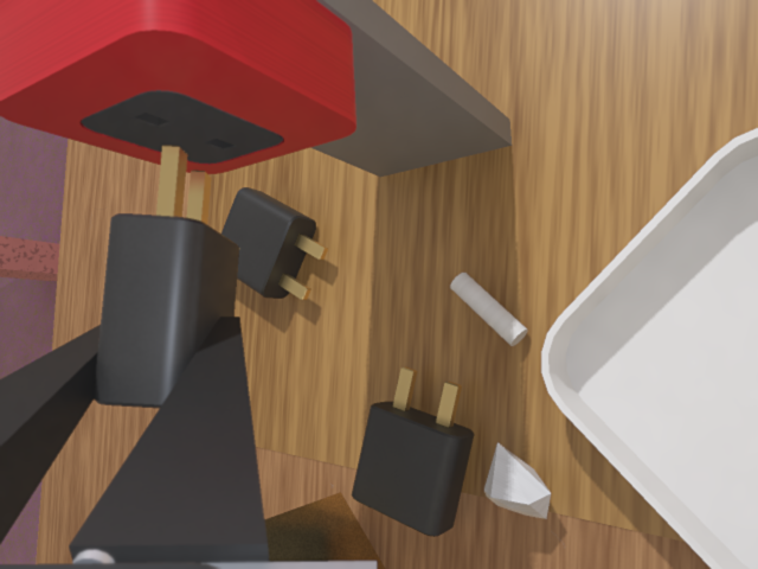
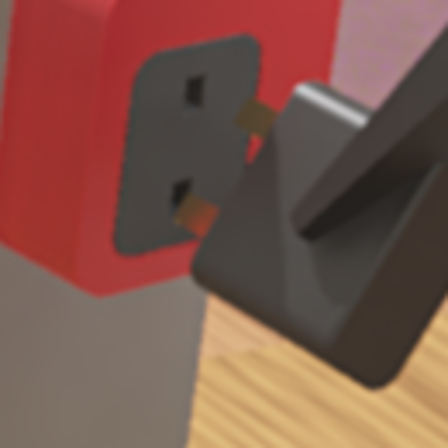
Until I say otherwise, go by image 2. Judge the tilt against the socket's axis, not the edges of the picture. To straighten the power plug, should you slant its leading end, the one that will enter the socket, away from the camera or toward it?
toward

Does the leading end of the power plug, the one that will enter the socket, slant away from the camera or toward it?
away

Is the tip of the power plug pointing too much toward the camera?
No

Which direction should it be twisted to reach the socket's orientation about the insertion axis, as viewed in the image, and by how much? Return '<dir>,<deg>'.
counterclockwise,33

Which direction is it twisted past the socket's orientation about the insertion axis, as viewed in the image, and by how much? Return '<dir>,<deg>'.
clockwise,33
